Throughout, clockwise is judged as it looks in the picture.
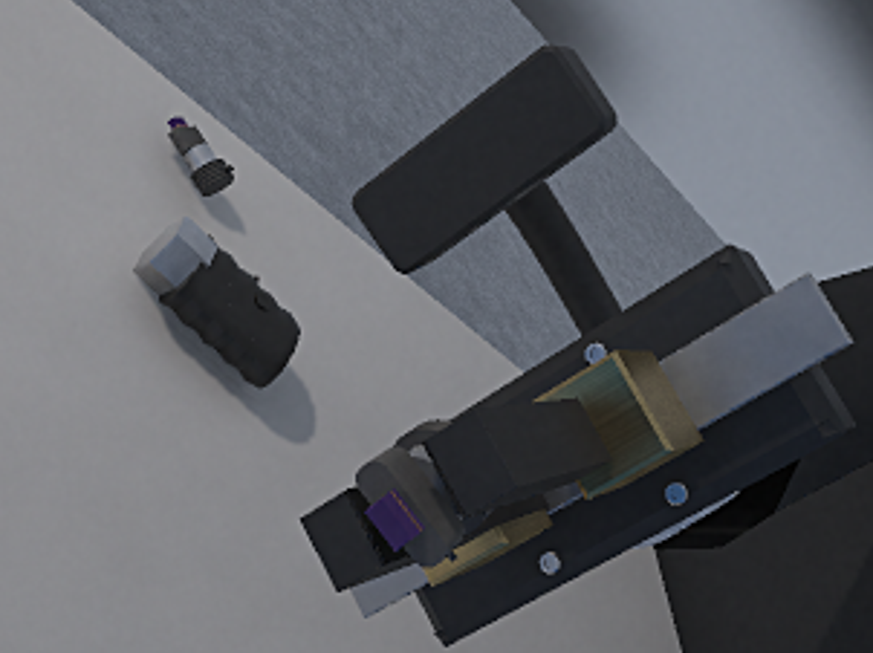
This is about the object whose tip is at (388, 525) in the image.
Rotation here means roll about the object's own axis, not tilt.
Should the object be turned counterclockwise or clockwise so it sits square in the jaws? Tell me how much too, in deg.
clockwise, 6 degrees
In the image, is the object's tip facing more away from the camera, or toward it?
toward
